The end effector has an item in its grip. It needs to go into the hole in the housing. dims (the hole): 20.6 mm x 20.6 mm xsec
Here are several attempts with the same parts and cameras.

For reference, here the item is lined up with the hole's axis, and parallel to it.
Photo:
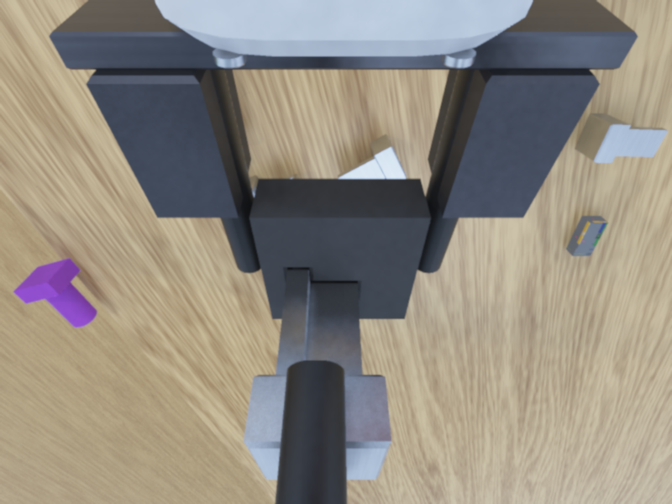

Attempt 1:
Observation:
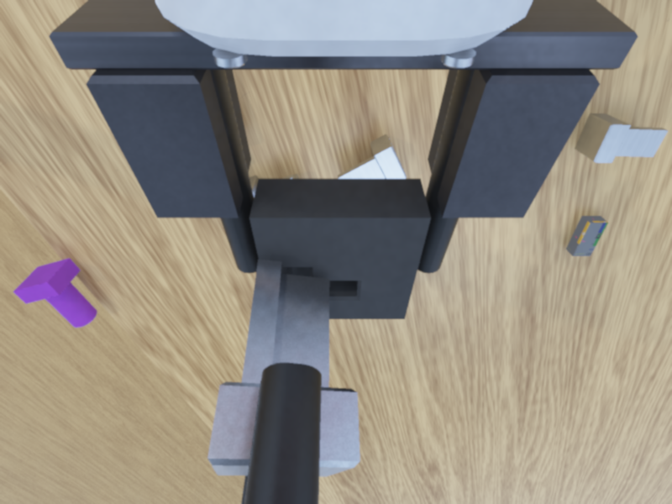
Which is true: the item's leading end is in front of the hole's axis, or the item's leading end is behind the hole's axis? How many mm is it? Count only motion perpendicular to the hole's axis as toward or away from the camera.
in front, 6.0 mm
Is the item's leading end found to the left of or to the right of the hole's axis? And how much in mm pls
left, 9.5 mm
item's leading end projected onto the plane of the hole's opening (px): (292, 277)
